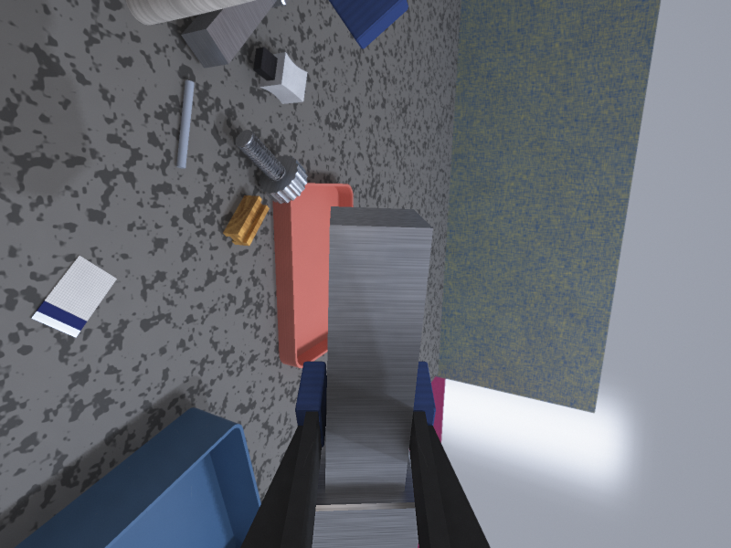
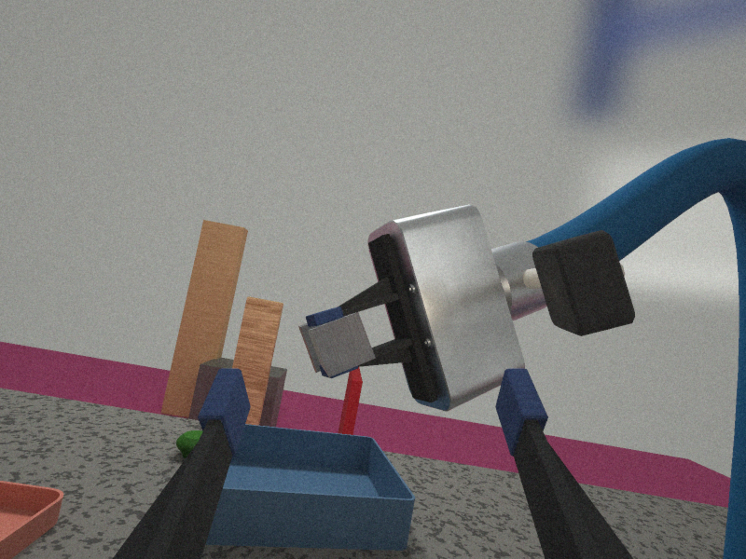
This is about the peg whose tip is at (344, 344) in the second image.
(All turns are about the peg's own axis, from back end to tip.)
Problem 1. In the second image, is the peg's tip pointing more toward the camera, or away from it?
toward
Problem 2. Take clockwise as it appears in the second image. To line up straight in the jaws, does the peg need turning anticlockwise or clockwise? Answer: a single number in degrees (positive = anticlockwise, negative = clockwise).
-4
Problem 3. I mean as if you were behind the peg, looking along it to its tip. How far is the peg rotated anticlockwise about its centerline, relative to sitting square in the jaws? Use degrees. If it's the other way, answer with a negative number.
-4
